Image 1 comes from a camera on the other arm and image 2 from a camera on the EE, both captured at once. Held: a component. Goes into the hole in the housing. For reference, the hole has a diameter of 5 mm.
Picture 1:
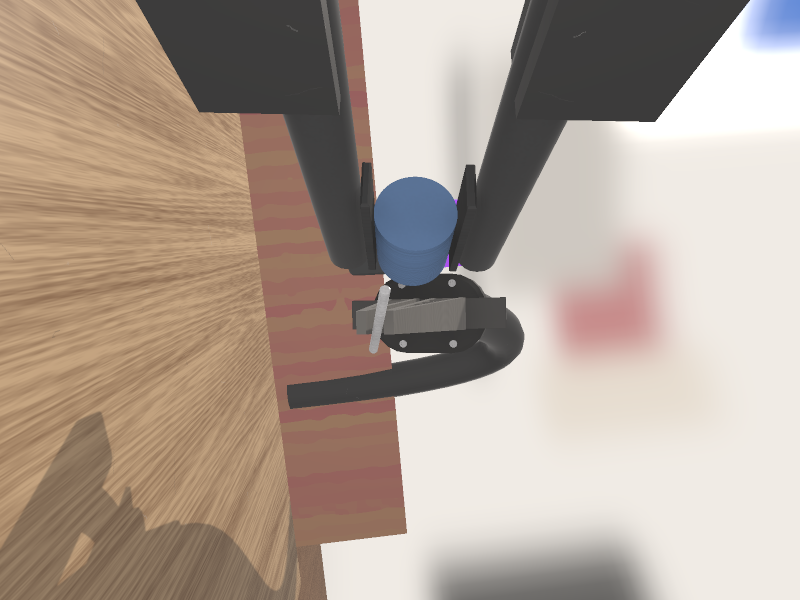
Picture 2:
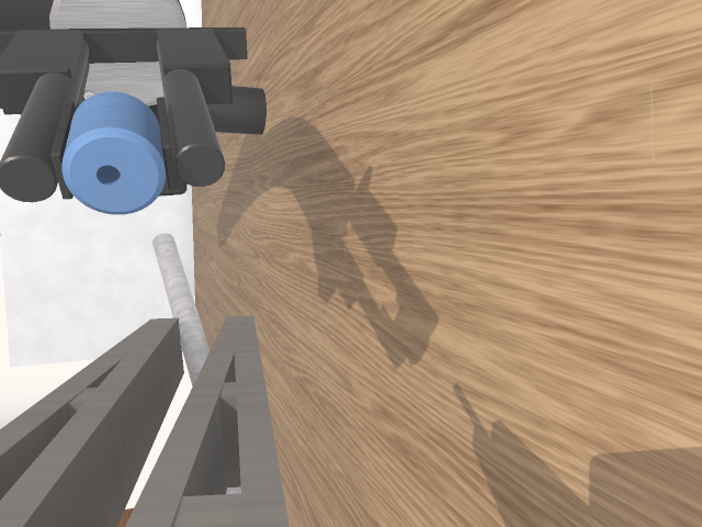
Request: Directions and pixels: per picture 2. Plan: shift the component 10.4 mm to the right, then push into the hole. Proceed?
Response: Not yet. That move goes the wrong way. Swing the component's back end 9° to the left and 11° toward the viewer, pivoting on its leading end. Move the component 10.4 mm to the left. Then push it straight in.
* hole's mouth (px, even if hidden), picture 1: (416, 254)
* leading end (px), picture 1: (385, 289)
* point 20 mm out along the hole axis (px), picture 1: (413, 278)
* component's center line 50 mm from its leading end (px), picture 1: (373, 346)
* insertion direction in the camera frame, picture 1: [0.01, -0.32, -0.95]
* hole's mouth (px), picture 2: (108, 175)
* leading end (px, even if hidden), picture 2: (163, 239)
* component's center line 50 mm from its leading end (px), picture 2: (235, 483)
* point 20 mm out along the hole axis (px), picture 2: (105, 219)
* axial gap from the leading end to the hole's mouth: 27.8 mm
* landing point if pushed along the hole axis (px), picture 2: (157, 177)
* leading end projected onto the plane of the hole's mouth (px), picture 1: (383, 258)

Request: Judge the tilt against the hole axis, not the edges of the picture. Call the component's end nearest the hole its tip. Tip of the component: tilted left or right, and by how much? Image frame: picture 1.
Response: Right by 7°

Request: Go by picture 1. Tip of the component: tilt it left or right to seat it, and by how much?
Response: Left by 7°

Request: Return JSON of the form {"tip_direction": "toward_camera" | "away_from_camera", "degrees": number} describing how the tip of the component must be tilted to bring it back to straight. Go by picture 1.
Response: {"tip_direction": "toward_camera", "degrees": 12}
